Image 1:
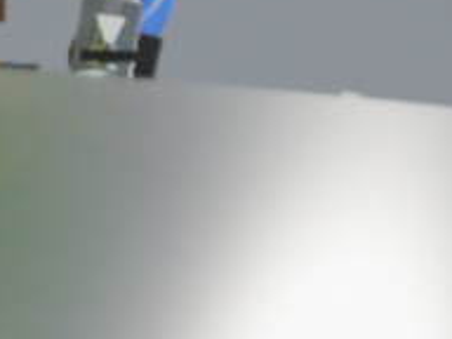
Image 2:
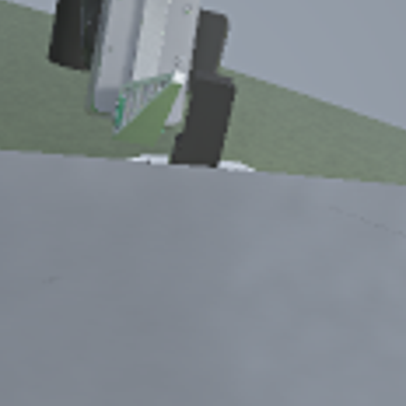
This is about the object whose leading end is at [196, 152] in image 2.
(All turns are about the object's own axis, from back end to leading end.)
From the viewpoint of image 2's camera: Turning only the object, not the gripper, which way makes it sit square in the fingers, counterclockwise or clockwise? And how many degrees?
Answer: 8 degrees counterclockwise
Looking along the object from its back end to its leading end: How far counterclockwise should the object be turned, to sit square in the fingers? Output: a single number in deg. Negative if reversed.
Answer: 8
